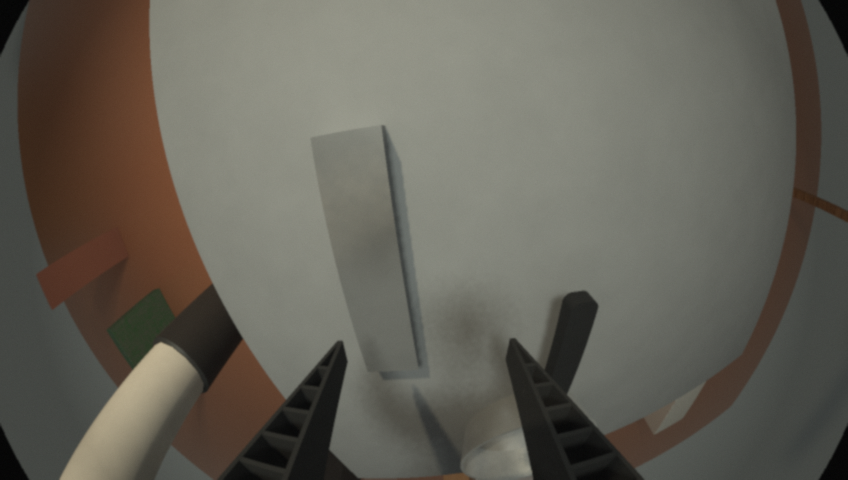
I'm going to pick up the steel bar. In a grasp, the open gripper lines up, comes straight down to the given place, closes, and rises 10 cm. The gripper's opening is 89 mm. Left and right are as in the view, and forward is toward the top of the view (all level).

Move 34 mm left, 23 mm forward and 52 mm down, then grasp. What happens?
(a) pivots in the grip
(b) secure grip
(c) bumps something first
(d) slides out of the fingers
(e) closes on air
b
